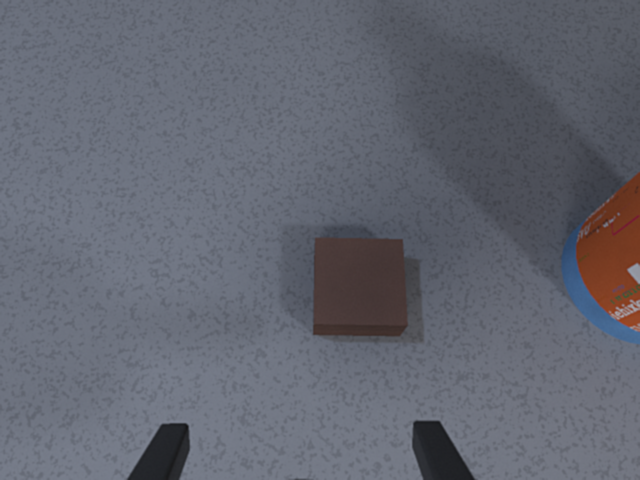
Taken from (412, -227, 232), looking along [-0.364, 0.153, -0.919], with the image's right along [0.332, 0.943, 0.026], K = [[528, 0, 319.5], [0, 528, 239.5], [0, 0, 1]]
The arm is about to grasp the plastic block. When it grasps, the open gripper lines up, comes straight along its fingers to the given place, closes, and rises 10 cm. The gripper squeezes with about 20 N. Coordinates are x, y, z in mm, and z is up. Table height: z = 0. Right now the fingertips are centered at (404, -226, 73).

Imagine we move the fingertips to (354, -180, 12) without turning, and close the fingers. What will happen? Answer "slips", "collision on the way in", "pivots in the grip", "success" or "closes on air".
success

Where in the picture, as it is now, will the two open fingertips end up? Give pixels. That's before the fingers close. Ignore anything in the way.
(293, 291) and (437, 290)

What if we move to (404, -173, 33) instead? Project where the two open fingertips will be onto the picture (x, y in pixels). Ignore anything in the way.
(354, 391) and (524, 390)

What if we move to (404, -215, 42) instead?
(238, 431) and (423, 429)
